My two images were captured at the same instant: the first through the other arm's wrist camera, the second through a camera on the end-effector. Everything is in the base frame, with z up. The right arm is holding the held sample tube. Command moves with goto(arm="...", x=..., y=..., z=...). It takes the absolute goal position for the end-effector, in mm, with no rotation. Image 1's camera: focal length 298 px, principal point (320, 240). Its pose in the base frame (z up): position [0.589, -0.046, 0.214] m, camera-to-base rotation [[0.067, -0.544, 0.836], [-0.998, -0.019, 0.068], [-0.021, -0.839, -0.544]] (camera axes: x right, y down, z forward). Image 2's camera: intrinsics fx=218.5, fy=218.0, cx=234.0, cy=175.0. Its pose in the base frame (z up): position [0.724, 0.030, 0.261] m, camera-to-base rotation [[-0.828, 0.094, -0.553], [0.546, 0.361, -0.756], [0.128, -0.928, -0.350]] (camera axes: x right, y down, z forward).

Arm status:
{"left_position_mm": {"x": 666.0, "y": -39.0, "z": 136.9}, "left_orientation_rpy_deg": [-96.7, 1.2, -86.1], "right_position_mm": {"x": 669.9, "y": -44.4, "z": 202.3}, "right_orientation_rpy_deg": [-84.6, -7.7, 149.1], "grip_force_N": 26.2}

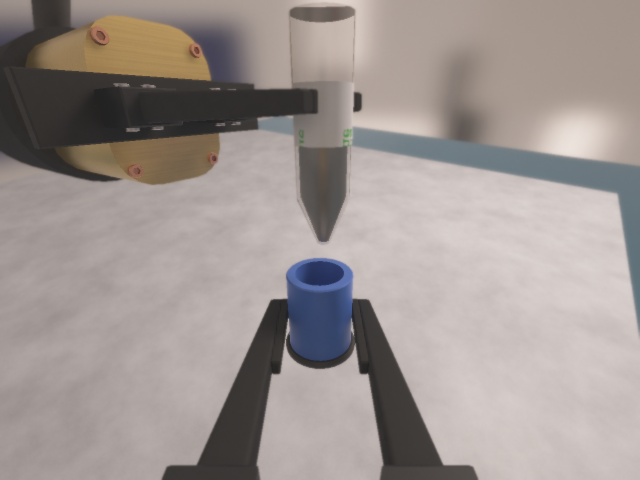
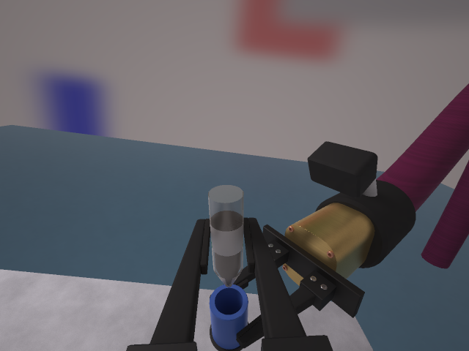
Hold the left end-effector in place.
goto(arm="left", x=666.0, y=-39.0, z=136.9)
